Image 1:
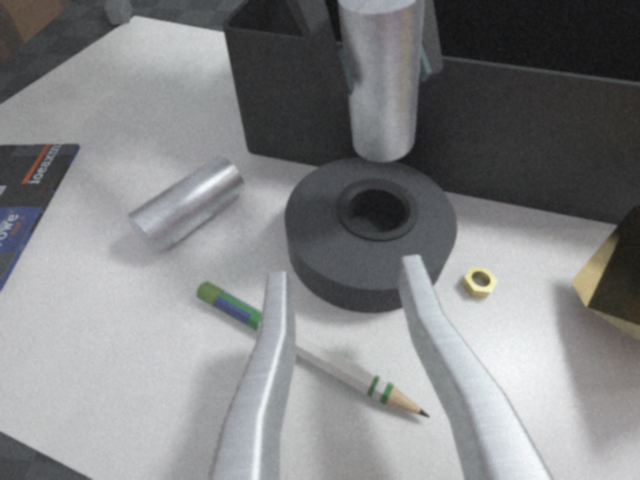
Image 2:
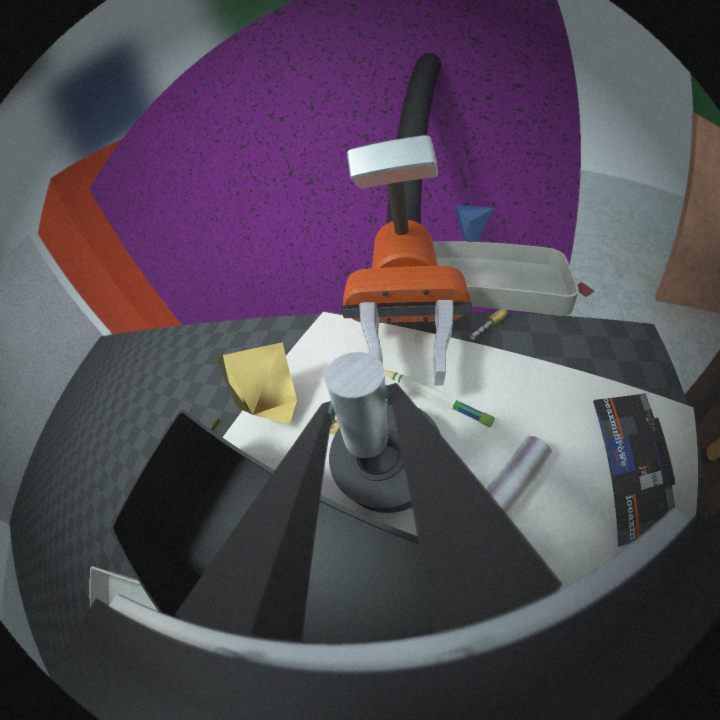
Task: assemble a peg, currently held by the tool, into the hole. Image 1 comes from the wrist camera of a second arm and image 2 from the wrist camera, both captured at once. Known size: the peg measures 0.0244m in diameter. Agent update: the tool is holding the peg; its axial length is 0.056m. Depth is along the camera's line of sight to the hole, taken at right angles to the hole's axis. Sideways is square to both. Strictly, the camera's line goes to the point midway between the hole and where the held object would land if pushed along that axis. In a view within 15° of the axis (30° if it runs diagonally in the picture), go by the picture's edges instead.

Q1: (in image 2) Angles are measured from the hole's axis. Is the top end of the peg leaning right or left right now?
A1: Right

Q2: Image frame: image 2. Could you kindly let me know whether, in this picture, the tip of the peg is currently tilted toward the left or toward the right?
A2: The tip is tilted toward the left.

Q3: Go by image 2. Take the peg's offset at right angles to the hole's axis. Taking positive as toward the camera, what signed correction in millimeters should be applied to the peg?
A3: -5 mm

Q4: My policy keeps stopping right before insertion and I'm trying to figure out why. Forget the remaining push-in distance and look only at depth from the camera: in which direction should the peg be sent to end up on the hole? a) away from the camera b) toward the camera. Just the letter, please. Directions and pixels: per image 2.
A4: a
